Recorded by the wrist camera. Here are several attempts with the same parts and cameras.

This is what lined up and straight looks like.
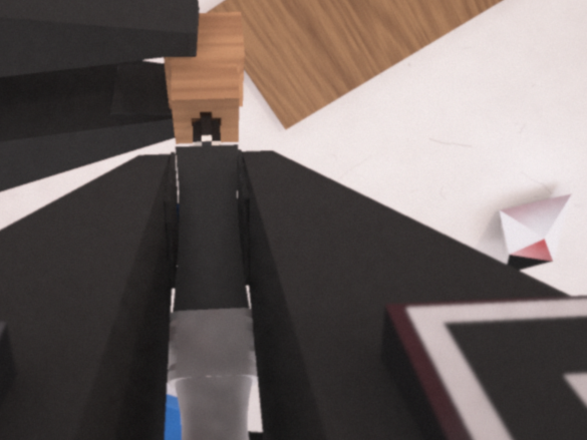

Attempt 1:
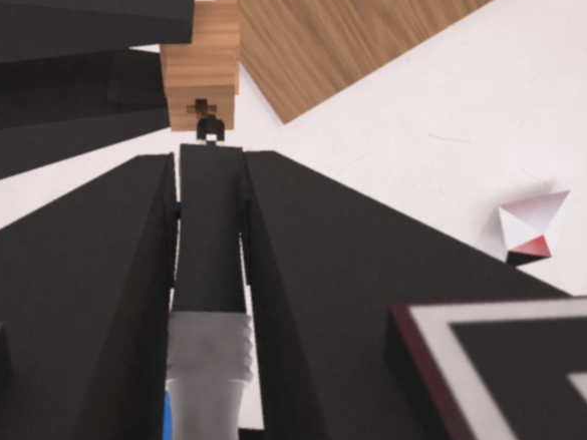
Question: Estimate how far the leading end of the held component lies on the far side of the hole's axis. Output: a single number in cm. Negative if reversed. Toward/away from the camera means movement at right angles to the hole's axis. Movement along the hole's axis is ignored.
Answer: +0.13
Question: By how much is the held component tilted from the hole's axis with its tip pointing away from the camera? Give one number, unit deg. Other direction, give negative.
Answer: -1.8
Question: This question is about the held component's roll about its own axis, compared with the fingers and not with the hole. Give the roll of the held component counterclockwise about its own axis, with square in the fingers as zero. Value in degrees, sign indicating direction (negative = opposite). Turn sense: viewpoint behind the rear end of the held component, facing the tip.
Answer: -6.3
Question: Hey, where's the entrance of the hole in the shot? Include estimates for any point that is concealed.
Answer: (201, 109)
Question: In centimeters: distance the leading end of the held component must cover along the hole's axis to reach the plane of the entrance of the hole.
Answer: 0.17 cm

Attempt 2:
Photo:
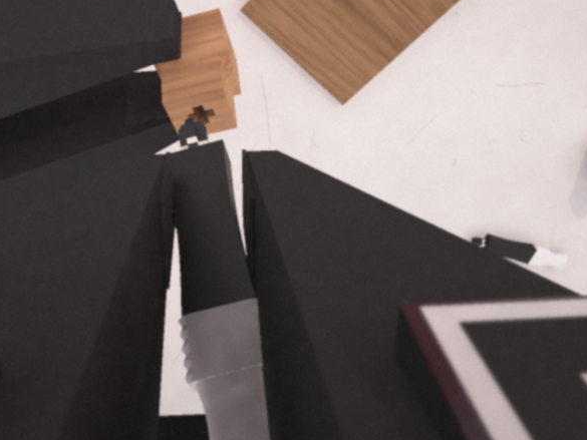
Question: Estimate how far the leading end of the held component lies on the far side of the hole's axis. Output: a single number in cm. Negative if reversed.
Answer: -0.56
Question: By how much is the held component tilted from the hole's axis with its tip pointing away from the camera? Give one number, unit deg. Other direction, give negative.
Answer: +0.9
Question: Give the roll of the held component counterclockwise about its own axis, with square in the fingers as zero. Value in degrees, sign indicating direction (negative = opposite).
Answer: +12.3
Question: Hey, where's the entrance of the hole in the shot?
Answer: (200, 115)
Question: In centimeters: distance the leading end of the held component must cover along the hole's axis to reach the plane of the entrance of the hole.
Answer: 0.75 cm

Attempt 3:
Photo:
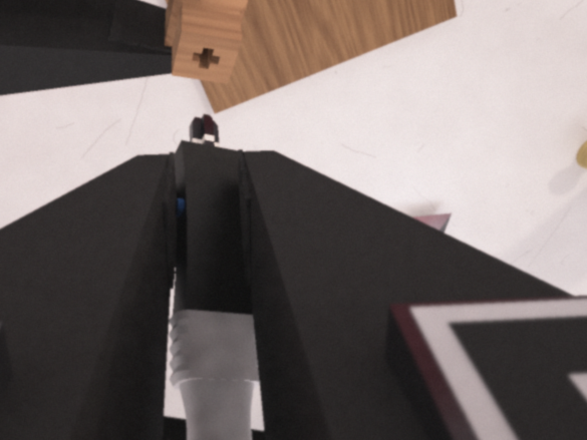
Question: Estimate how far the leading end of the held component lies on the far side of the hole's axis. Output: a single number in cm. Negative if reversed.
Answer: -0.11
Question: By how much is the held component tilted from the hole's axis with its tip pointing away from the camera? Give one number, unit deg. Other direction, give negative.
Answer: -2.2
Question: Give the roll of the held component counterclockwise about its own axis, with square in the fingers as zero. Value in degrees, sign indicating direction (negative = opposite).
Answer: -21.5
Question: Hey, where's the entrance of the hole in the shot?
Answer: (205, 58)
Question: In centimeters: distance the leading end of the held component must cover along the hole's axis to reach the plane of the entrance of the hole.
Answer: 1.81 cm

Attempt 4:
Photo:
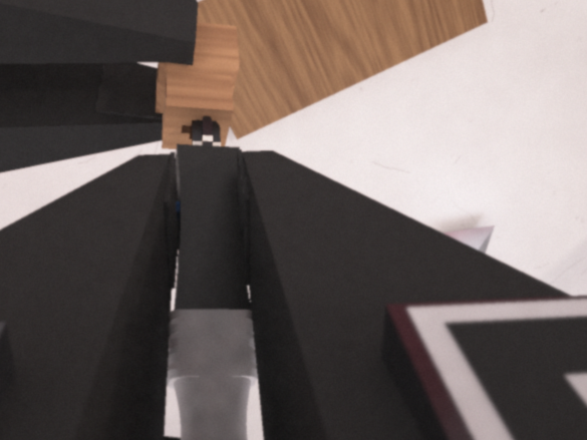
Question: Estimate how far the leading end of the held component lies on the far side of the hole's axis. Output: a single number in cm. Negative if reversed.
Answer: -0.23
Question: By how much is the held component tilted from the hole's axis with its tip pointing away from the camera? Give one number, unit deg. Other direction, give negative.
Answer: 0.0
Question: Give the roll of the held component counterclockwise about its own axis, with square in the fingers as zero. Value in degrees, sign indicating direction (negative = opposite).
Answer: -7.5
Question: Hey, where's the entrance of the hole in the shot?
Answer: (196, 130)
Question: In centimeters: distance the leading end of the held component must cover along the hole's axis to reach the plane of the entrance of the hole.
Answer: 0.01 cm

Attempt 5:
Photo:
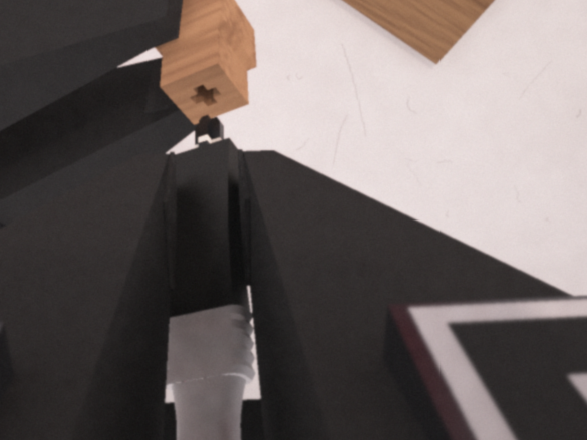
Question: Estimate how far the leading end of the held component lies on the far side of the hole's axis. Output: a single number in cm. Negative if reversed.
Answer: +0.19
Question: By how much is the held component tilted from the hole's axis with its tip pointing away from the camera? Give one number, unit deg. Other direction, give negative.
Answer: 0.0
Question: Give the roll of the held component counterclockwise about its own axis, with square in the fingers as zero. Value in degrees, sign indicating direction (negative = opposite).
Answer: +25.1
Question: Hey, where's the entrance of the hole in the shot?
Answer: (205, 95)
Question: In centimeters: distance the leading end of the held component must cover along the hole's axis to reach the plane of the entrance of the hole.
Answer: 0.48 cm

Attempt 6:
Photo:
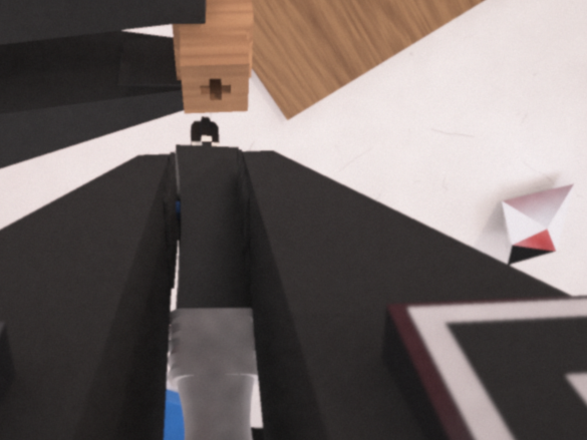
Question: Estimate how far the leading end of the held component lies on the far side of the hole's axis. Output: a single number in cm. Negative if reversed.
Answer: +0.48
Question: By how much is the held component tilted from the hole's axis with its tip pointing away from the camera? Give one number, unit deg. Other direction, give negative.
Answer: +0.4
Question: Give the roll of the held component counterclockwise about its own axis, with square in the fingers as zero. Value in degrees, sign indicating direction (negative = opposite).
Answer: -7.6
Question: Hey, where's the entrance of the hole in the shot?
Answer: (215, 89)
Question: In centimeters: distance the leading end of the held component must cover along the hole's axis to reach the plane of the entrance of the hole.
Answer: 0.38 cm

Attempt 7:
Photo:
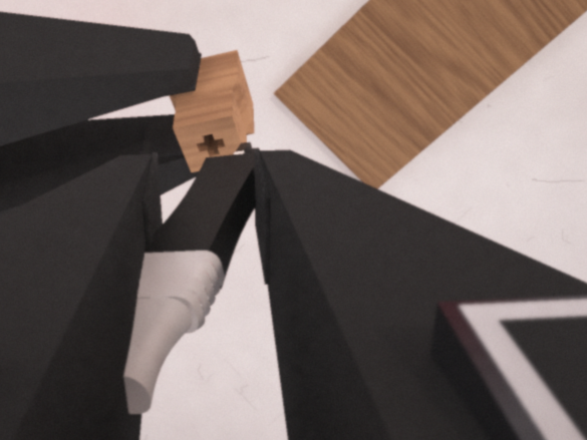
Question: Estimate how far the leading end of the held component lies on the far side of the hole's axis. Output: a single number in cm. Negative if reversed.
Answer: -0.37
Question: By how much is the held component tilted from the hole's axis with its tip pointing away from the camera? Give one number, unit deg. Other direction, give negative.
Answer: +13.1
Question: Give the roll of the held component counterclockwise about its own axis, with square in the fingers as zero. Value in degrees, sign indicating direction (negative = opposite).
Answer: +13.2
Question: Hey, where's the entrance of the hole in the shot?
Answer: (210, 145)
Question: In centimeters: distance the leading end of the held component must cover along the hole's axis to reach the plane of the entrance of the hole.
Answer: 0.62 cm
